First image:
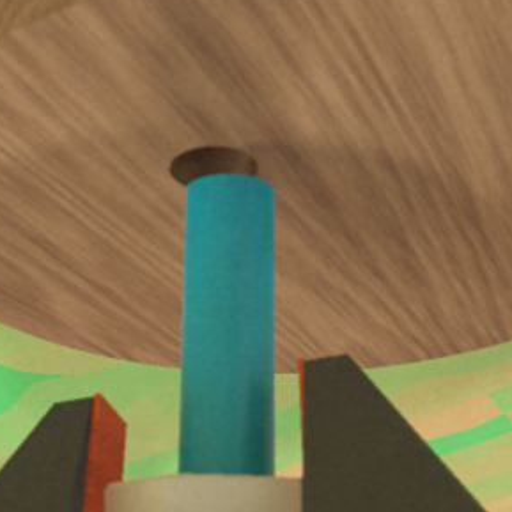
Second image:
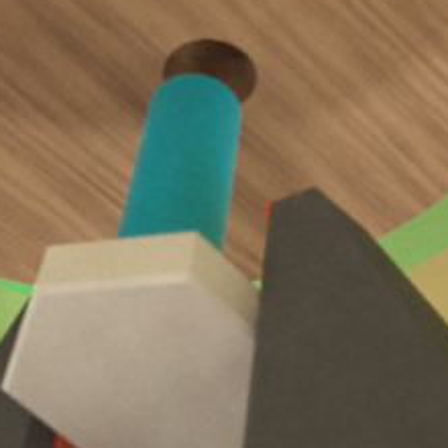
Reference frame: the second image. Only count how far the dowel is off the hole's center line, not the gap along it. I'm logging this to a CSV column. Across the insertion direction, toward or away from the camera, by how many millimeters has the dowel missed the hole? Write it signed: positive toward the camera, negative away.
-2.2
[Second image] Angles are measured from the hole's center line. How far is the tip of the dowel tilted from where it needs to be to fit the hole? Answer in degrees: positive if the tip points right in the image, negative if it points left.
+2°
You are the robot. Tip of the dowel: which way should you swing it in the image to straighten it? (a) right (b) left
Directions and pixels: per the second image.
b
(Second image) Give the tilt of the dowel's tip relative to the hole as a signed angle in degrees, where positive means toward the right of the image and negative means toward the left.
+2°
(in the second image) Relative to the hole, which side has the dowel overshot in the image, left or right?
Left
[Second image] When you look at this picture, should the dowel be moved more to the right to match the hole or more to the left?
right
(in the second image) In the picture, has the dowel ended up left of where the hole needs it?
Yes
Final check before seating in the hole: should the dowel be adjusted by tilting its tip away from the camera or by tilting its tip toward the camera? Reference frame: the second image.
It should be adjusted by tilting its tip 7° toward the camera.
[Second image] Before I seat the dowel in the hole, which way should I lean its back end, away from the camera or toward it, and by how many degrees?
Away from the camera, by 7 degrees.
